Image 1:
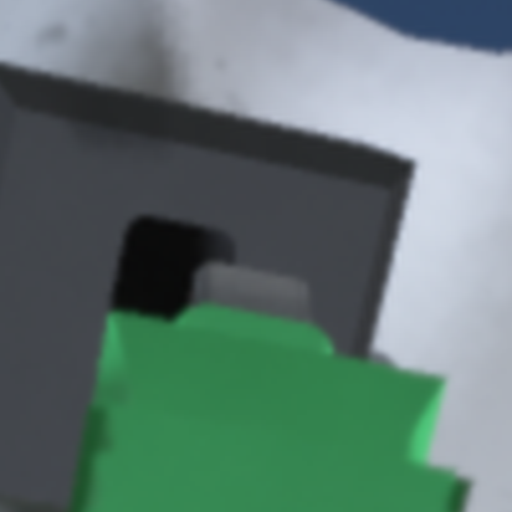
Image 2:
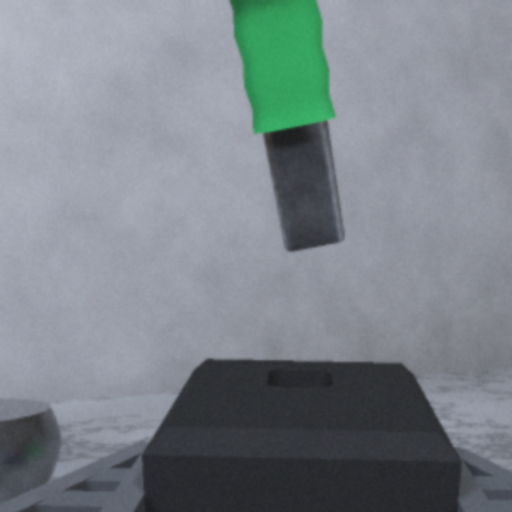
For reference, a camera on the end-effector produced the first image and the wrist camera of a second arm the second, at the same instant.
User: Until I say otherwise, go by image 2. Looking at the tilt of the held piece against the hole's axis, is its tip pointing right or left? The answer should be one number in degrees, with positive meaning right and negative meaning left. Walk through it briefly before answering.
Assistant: Tip at (313, 240)
20 mm back along its center line: (284, 71)
If it were straight, that would be at (318, 70)
The difference has a component of 32.9 px left
At about 8.4 px/mm, that's 32.9 / 8.4 = 3.9 mm
Its rear end leans asin(3.9 / 20) = 11° that way, so its tip points right
Answer: 11

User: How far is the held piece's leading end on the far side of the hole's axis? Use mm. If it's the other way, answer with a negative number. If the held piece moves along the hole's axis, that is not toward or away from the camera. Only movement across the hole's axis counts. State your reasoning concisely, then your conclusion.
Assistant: Image 2: tip at (313, 240), hole at (299, 378)
Image 1: tip at (245, 323), hole at (172, 279)
Let g be the gap along the axis, d the offset away from image 2's camera, and s the offset to the right in image 2
s ≈ 1.5 mm
In image 2 it looks 18.0 mm out along the axis: 0.96 g + 0.27 d = 18.0
In image 1 it looks -1.0 mm across the axis (down is positive): -0.87 d - 0.49 s = -1.0
Solving: g = 18.7 mm, d = 0.3 mm
Answer: 0.3

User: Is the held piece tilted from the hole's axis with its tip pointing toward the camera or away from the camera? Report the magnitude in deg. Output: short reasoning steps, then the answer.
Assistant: If it were straight, the held piece would be seen about 86° from end-on
It's seen about 76° from end-on
Its rear end leans 86 - 76 = 10° toward the camera, so its tip points away from the camera
Answer: Away, 10°
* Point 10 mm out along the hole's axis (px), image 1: (198, 301)
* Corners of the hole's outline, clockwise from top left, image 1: (129, 210), (240, 233), (215, 345), (104, 324)
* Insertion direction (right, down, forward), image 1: [-0.22, -0.26, 0.94]
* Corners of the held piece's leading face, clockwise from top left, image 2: (283, 239), (340, 228), (346, 241), (285, 253)
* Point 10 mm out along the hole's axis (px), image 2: (301, 306)
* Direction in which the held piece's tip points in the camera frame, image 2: [0.18, 0.87, 0.46]
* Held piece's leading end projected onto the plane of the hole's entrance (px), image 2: (310, 378)
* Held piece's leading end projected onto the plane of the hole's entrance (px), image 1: (191, 279)
